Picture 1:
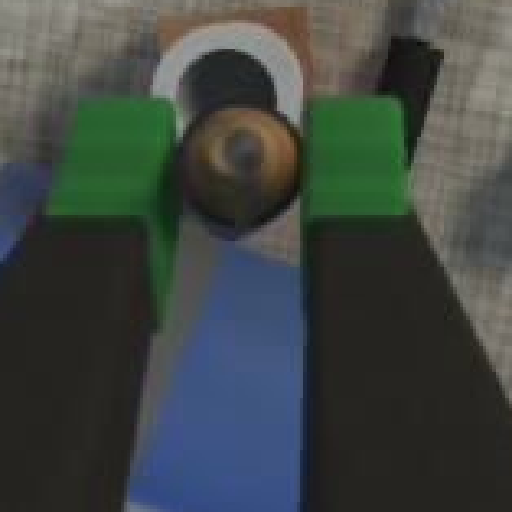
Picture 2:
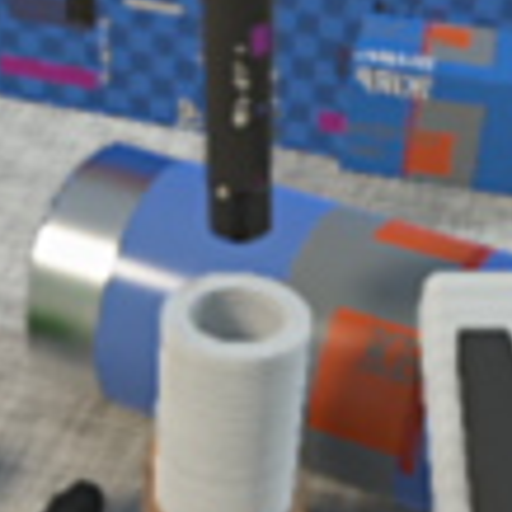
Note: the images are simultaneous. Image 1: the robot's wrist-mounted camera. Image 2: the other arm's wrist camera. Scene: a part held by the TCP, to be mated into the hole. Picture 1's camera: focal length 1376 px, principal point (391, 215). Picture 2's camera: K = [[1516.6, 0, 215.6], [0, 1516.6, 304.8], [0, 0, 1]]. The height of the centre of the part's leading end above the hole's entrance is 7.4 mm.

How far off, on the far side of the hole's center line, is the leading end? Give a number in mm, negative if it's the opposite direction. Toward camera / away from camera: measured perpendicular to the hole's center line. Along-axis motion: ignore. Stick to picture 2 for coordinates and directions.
17.5
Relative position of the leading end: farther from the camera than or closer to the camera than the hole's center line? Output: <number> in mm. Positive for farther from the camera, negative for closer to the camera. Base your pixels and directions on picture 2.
17.5
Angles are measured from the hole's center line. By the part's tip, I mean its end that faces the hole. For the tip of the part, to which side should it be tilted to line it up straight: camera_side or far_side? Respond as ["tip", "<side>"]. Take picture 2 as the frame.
["tip", "camera_side"]
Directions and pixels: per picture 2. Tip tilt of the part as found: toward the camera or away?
As found, the tip is tilted 10° away from the camera.
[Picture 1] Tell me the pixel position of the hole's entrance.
(226, 99)
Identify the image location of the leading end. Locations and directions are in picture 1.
(231, 205)
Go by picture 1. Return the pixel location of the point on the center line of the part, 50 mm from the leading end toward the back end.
(234, 192)
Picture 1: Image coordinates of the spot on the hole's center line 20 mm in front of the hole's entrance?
(219, 107)
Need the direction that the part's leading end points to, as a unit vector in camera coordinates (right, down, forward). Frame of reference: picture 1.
[-0.12, 0.03, 0.99]
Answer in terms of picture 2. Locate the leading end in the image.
(239, 225)
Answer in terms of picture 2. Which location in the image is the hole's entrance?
(236, 314)
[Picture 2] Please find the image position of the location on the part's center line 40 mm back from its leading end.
(236, 41)
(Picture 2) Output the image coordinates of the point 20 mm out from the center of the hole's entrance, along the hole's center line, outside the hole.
(244, 216)
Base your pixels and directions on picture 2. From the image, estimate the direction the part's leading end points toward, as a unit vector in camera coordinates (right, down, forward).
[0.02, 0.71, 0.70]
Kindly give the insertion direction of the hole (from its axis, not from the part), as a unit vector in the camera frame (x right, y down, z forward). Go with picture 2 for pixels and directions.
[-0.06, 0.82, 0.57]
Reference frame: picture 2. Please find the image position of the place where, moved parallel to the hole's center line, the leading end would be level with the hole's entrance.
(237, 260)
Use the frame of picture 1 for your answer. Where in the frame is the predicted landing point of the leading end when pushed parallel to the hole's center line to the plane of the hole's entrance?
(233, 199)
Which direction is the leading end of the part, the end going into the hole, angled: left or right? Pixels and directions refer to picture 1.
left
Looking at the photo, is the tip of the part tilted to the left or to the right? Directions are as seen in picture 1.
To the left.
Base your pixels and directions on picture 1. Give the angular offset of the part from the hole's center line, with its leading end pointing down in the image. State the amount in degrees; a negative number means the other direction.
10
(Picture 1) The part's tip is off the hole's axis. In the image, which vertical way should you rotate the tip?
Up
